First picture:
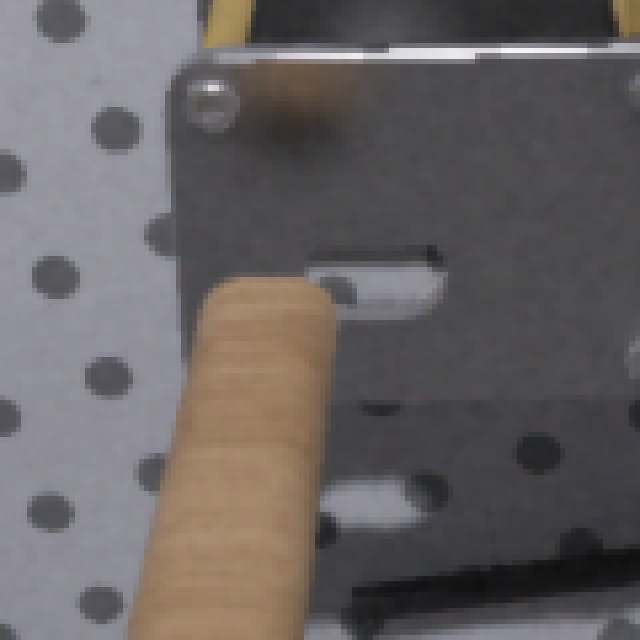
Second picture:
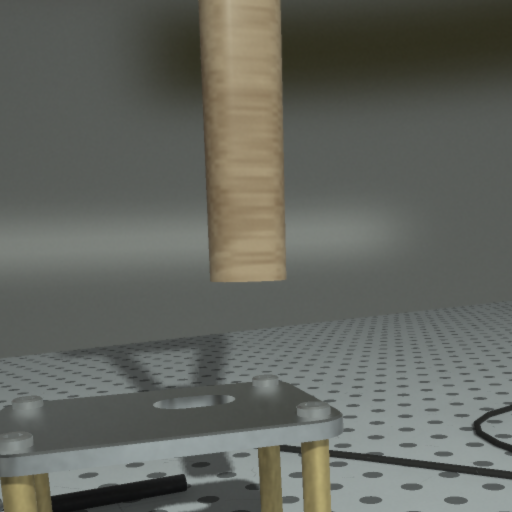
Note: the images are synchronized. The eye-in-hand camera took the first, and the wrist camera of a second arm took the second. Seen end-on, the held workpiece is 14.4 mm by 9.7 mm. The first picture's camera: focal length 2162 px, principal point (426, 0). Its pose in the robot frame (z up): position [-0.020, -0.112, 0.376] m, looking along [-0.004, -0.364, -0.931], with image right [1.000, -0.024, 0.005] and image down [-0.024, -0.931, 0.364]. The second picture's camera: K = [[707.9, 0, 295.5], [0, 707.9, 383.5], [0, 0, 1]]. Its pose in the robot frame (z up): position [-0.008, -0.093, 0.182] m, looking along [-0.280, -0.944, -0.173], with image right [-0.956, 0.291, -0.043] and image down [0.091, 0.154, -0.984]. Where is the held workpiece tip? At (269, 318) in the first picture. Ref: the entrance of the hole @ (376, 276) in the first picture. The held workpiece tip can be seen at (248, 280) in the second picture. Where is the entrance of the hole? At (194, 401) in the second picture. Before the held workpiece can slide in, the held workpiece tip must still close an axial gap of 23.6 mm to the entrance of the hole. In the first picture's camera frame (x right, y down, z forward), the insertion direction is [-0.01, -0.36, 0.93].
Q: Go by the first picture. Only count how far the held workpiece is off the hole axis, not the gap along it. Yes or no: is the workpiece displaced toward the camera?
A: Yes

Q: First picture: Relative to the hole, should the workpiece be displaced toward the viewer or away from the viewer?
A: Away from the viewer

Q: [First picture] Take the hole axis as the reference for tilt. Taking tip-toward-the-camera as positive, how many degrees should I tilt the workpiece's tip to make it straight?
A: 1.6 degrees

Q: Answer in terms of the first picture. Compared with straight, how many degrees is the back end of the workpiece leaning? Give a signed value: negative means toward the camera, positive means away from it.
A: -1.6°
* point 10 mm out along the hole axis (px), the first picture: (374, 319)
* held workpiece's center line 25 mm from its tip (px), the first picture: (247, 446)
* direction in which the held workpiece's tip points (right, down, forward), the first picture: [0.01, -0.34, 0.94]
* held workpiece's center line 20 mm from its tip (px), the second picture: (244, 169)
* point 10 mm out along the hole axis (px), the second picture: (191, 351)
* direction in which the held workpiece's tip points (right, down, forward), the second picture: [0.02, 0.98, 0.20]
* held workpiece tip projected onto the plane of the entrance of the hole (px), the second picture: (255, 403)
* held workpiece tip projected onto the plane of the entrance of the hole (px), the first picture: (282, 215)

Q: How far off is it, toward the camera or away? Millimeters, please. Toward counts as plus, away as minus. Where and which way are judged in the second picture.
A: +6.1 mm

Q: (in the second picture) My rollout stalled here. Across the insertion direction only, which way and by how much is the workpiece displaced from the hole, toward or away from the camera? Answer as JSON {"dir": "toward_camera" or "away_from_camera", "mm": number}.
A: {"dir": "toward_camera", "mm": 6.1}
